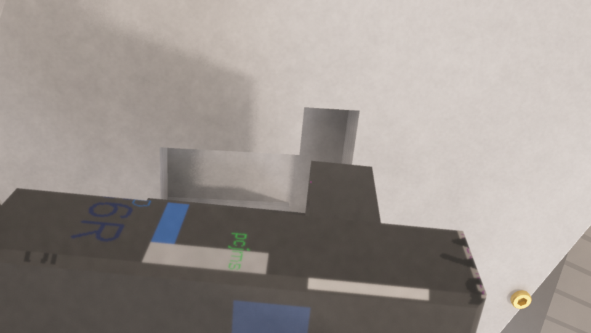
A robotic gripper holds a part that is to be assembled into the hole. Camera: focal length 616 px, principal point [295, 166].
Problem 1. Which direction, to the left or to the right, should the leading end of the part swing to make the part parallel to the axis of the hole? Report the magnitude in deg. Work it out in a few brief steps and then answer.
Leading end at [253, 245]
20 mm back along its center line: [241, 318]
If it were straight, that would be at [253, 318]
The difference has a component of 12.5 px to the left
At about 6.4 px/mm, that's 12.5 / 6.4 = 2.0 mm
Its rear end leans asin(2.0 / 20) = 6° that way, so its leading end points to the right
Answer: left, 6 deg

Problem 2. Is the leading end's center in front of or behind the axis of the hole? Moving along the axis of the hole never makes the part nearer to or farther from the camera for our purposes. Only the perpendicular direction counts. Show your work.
Leading end at [253, 245], hole at [255, 191]
Gap along the axis ≈ 17.2 mm
Pushed straight in, it lands at [253, 198]
Its miss has a component of 7.1 px away from the viewer
Scale that way ≈ 4.14 px/mm
Offset = 7.1 / 4.14 = 1.7 mm
Answer: behind

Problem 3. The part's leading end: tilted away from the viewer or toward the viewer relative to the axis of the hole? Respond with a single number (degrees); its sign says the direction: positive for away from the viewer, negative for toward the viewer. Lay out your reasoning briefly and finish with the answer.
Leading end at [253, 245]
20 mm back along its center line: [241, 318]
If it were straight, that would be at [253, 318]
The difference has a component of 0.0 px toward the viewer
At about 4.96 px/mm, that's 0.0 / 4.96 = 0.0 mm
Its rear end leans asin(0.0 / 20) = 0° that way
Answer: 0
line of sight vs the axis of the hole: 30 deg
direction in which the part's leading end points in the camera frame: [0.04, -0.45, 0.89]
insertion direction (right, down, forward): [-0.06, -0.46, 0.89]
